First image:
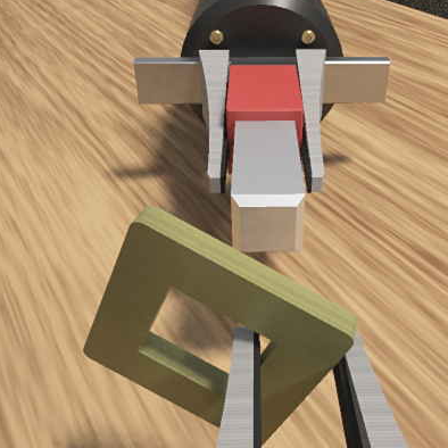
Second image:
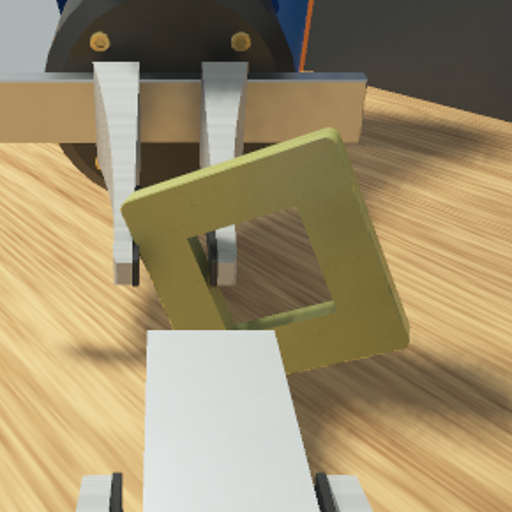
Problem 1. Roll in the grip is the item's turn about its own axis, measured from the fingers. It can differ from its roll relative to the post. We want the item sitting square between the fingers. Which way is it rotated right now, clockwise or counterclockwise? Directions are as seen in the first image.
Right now it's rotated clockwise, by 24°.
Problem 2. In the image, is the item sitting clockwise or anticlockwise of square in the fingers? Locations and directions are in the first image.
clockwise
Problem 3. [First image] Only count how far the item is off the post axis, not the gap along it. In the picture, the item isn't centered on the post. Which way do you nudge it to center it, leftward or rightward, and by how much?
Rightward, 10.8 mm
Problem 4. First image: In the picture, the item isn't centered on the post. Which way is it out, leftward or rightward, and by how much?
Leftward, 10.8 mm
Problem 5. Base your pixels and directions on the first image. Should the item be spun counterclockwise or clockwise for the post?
Counterclockwise
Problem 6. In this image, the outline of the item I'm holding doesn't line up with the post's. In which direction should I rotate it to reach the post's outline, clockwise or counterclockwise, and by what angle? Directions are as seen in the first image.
Counterclockwise, 24°.
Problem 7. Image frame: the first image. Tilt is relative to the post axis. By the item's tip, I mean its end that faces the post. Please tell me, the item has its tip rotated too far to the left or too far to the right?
Too far to the right.
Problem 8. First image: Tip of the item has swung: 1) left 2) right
2
